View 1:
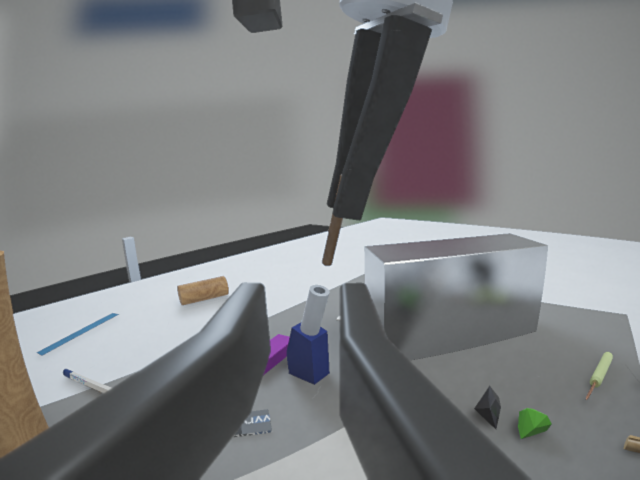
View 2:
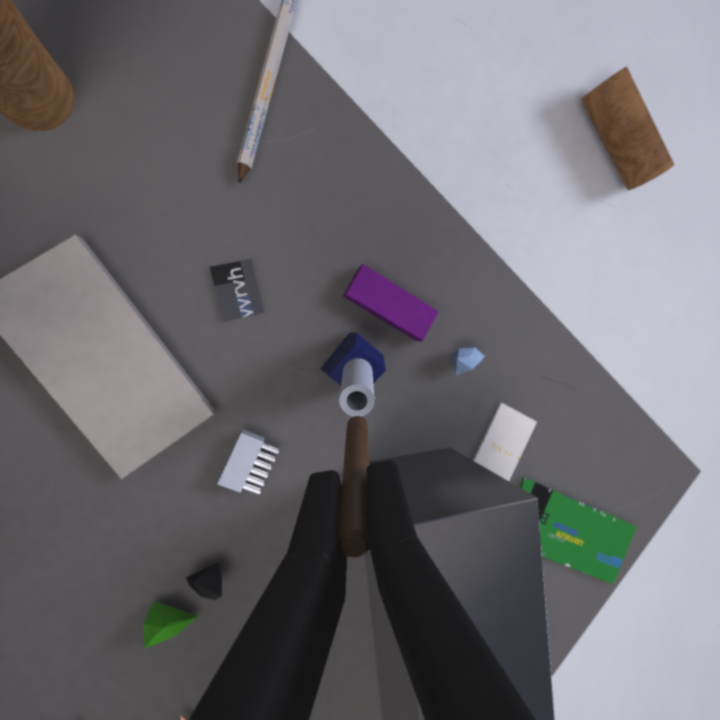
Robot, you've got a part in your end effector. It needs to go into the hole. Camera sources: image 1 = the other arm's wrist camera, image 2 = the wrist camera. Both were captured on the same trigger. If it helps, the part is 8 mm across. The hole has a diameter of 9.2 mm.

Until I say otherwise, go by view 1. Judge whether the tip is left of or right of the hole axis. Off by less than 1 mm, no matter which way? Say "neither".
neither

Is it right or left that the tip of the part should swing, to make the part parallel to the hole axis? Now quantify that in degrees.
1° left

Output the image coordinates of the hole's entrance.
[319, 290]

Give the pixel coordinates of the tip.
[326, 264]

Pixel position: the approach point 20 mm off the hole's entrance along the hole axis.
[325, 267]

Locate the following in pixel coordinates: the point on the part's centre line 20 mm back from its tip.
[332, 239]

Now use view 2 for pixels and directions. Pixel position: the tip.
[357, 424]

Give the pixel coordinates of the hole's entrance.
[357, 400]

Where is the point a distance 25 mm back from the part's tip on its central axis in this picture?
[356, 457]

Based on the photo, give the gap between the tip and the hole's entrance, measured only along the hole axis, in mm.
21.8

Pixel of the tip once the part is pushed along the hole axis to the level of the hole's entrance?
[357, 401]

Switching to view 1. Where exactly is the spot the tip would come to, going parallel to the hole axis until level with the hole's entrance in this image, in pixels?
[320, 290]
